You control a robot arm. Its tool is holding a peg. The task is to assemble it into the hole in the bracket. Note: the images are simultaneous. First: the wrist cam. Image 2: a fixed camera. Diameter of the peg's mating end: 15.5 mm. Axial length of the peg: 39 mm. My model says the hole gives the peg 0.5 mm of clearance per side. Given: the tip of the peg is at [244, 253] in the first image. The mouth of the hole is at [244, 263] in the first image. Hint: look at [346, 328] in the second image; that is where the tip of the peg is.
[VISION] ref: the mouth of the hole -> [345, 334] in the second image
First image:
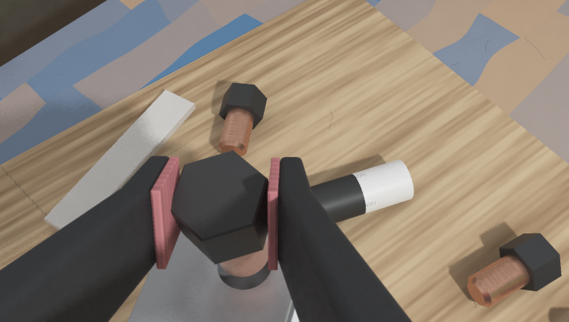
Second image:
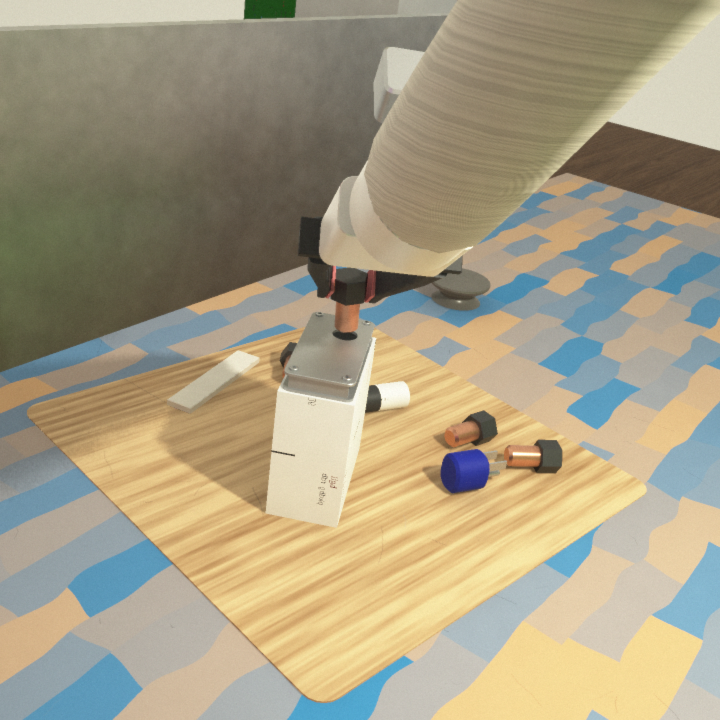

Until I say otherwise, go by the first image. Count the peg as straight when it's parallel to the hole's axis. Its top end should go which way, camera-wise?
Away from the camera.

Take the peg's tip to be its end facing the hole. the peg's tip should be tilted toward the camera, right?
yes
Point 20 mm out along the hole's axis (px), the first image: [237, 232]
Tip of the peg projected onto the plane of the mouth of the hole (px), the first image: [245, 258]
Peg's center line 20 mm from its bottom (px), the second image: [348, 301]

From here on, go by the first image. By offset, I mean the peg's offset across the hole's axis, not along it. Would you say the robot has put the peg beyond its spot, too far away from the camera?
Yes

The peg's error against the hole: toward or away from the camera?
Away
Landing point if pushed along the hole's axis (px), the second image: [345, 333]
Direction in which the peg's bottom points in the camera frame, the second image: [-0.07, 0.84, 0.53]
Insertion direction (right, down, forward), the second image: [-0.13, 0.87, 0.47]
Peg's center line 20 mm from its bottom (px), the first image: [232, 225]
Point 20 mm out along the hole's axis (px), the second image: [348, 306]
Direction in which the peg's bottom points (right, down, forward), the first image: [0.11, 0.50, 0.86]

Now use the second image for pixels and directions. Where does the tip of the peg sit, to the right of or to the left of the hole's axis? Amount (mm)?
0.1 mm right

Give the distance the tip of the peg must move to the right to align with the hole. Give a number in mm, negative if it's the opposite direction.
-0.1

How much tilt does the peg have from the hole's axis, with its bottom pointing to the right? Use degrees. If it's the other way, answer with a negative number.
3.0
